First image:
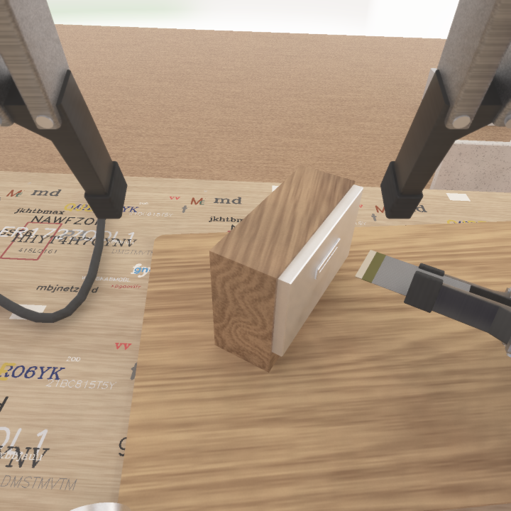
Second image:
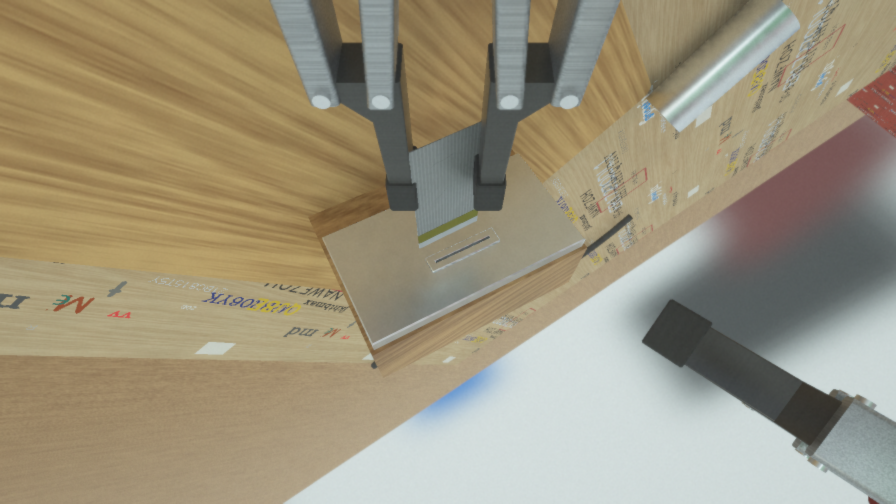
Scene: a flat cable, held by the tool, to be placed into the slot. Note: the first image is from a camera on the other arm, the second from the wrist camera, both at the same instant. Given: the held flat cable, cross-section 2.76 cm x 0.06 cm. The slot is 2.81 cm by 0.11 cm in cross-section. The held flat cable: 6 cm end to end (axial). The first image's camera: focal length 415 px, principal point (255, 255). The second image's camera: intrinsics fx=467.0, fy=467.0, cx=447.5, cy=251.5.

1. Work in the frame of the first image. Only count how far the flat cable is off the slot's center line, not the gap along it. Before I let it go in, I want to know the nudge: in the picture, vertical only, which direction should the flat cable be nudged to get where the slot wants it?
Down

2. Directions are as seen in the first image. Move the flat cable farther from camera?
No
